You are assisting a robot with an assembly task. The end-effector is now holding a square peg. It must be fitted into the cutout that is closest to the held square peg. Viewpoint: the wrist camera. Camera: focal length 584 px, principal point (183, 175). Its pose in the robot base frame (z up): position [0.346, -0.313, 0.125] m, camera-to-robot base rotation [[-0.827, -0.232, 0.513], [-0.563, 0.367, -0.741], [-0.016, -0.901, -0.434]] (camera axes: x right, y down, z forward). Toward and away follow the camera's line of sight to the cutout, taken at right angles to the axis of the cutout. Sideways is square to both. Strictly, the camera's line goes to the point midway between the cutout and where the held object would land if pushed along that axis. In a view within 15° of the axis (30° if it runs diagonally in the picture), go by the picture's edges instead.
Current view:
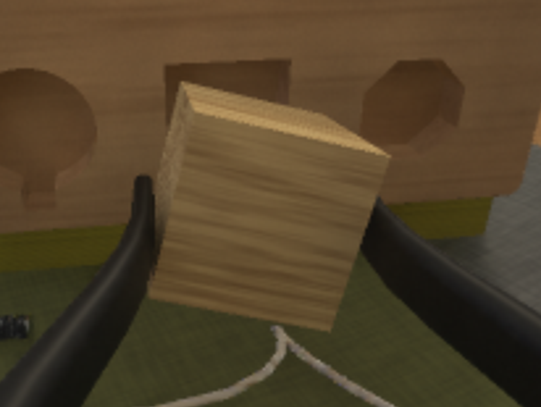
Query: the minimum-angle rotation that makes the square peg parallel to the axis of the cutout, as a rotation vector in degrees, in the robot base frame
[-7, -6, 3]
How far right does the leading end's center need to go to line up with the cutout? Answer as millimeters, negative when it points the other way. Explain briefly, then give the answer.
Leading end at (233, 168), cutout at (227, 122)
Gap along the axis ≈ 33.4 mm
Pushed straight in, it lands at (212, 124)
Its miss has a component of 13.9 px left
Scale that way ≈ 3.19 px/mm
Offset = 13.9 / 3.19 = 4.4 mm
Answer: 4.4
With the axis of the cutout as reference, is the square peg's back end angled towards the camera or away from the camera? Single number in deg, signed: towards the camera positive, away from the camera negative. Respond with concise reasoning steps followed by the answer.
Leading end at (233, 168)
30 mm back along its center line: (254, 206)
If it were straight, that would be at (261, 226)
The difference has a component of 19.6 px towards the camera
At about 3.93 px/mm, that's 19.6 / 3.93 = 5.0 mm
Its back end leans asin(5.0 / 30) = 10° that way, so its leading end points away from the camera
Answer: 10
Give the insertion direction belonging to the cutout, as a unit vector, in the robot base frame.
[0.66, -0.75, 0.00]
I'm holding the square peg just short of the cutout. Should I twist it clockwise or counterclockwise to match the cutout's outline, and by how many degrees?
Counterclockwise, 15 degrees.
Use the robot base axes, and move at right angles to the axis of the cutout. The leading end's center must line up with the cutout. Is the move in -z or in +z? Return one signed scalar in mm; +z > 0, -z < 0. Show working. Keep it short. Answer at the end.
Move right ≈ 4.3 mm, along [-0.68, -0.59, 0.43]
Move away from the camera ≈ 1.6 mm, along [-0.33, -0.29, -0.90]
z: 4.3 × 0.43 + 1.6 × -0.9 = 0.4 mm
Answer: 0.4
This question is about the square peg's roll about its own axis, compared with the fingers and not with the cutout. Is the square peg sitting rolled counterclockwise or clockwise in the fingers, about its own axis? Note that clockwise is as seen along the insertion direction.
clockwise
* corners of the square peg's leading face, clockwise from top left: (180, 81), (323, 114), (282, 247), (147, 220)
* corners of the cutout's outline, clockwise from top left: (164, 64), (291, 58), (283, 173), (167, 181)
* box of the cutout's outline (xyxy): [164, 58, 291, 181]
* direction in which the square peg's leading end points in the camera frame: [-0.06, -0.28, 0.96]
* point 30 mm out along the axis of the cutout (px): (248, 160)
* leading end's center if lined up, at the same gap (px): (251, 165)
